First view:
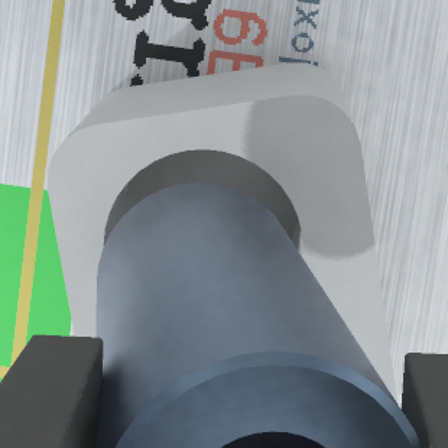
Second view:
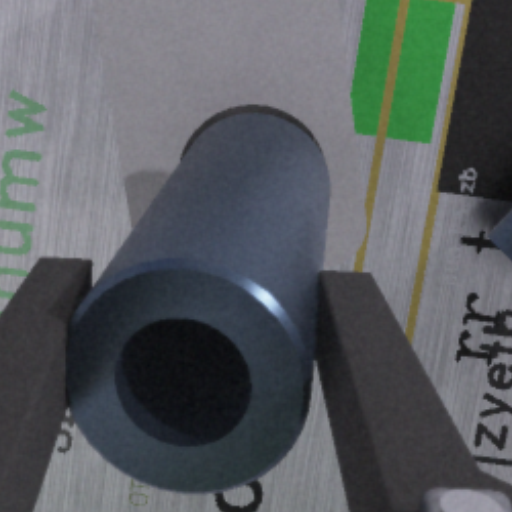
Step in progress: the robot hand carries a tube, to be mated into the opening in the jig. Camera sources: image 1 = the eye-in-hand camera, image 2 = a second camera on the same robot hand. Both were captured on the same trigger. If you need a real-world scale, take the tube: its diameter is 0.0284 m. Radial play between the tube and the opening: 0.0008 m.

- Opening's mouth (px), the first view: [203, 247]
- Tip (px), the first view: [198, 281]
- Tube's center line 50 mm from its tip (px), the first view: [237, 413]
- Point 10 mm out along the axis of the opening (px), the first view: [199, 266]
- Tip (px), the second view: [254, 186]
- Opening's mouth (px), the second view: [252, 178]
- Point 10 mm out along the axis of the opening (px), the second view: [254, 191]
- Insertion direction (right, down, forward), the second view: [0.00, -0.16, 0.99]
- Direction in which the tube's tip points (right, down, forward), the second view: [0.14, -0.18, 0.97]
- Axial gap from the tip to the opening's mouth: 12 mm
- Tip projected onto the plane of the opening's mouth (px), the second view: [252, 170]
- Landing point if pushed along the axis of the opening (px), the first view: [203, 257]
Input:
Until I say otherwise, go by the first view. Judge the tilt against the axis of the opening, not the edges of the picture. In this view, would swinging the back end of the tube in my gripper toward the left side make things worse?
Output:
No
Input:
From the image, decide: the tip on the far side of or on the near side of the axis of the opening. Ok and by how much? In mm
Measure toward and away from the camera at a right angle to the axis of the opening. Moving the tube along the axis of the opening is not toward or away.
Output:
Far side, 2 mm
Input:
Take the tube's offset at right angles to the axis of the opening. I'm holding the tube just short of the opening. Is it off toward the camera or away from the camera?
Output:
It's off away from the camera.
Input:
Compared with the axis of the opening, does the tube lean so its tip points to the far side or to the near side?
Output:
Far side
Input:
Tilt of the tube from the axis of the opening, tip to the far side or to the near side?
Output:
Far side
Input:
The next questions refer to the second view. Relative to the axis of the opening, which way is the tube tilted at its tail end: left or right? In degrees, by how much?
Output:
Left, 8 degrees
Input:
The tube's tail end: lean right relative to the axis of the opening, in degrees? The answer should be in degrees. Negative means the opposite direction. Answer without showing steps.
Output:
-8
